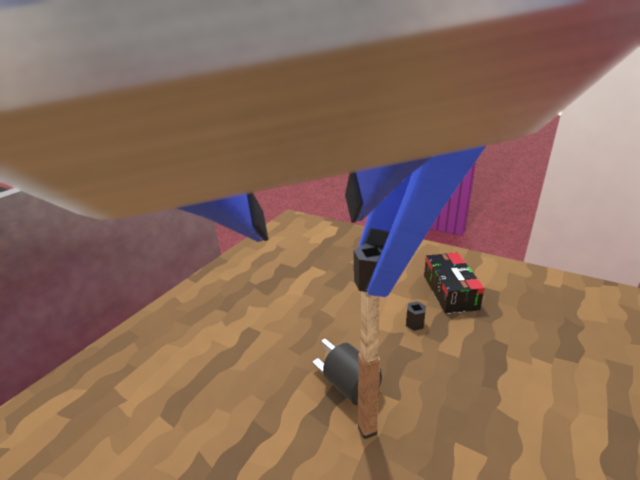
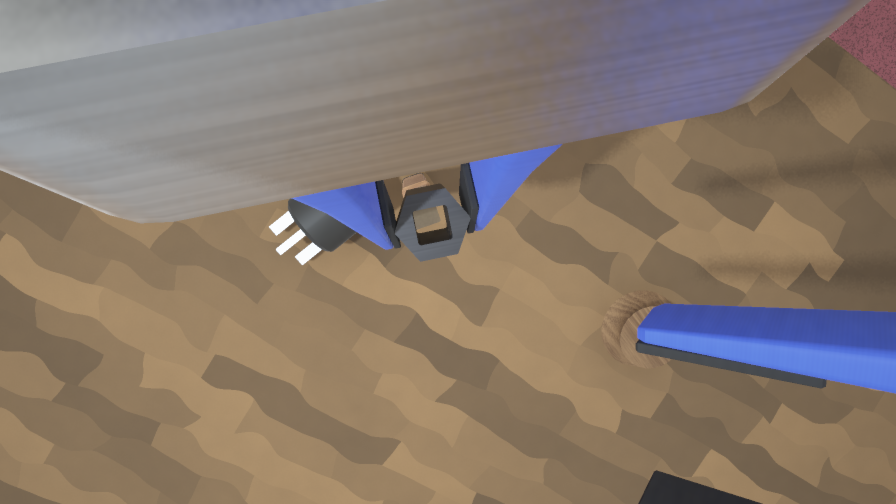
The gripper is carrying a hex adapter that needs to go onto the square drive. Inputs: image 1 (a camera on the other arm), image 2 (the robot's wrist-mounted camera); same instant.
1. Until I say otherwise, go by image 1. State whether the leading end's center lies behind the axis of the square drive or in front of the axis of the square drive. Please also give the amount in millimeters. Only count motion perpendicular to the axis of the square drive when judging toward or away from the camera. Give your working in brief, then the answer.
Leading end at [370, 283], square drive at [370, 291]
Gap along the axis ≈ 7.3 mm
Pushed straight on, it lands at [370, 293]
Its miss has a component of 1.6 px toward the viewer
Scale that way ≈ 0.96 px/mm
Offset = 1.6 / 0.96 = 1.7 mm
So: 1.7 mm in front
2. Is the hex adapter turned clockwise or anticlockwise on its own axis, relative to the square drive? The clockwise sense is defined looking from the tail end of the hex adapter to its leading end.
Clockwise
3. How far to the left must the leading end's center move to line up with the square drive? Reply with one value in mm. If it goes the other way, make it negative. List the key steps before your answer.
Leading end at [370, 283], square drive at [370, 291]
Gap along the axis ≈ 7.3 mm
Pushed straight on, it lands at [370, 293]
Its miss has a component of 0.1 px to the right
Scale that way ≈ 1.58 px/mm
Offset = 0.1 / 1.58 = 0.1 mm
So: 0.1
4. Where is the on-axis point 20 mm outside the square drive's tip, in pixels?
[371, 265]
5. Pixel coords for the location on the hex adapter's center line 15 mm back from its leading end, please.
[371, 263]
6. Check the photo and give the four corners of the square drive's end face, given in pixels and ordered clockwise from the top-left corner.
[360, 289], [373, 285], [380, 293], [367, 297]
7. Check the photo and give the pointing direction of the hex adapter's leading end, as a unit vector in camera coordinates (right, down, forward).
[0.05, 0.87, 0.50]
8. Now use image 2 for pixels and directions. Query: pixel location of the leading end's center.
[429, 215]
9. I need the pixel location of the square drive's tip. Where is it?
[423, 212]
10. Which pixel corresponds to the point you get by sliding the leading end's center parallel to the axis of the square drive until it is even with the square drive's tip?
[428, 213]
